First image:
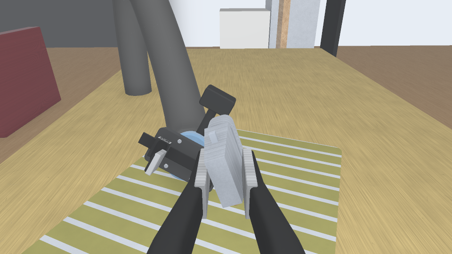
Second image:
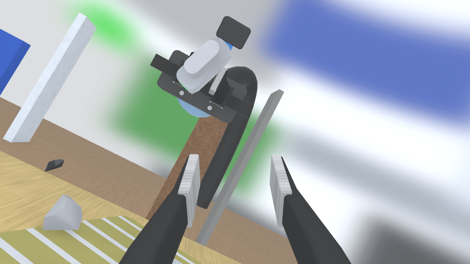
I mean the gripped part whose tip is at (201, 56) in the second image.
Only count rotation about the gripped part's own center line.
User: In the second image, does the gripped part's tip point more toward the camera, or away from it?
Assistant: toward
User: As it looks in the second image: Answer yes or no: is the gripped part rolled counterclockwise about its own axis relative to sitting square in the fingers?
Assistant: no
